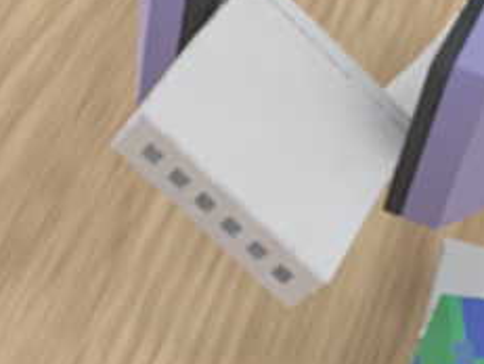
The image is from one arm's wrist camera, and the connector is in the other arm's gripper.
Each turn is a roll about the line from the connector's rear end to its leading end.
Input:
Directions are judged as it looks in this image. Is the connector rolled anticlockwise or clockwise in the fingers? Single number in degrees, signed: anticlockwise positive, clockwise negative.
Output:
-28

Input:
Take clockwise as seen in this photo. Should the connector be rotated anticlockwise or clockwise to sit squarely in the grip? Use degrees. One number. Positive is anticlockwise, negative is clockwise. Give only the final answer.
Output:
28
